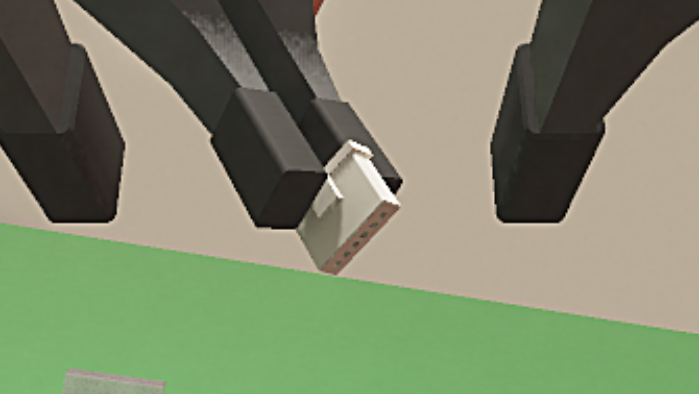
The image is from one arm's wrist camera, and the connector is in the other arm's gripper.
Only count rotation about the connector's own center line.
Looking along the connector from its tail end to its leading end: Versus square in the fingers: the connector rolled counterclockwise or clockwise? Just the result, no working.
Counterclockwise
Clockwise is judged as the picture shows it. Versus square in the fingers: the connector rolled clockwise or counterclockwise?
Clockwise
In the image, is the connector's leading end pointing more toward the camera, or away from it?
Toward
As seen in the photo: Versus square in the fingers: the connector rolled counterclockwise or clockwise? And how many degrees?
Clockwise, 14 degrees
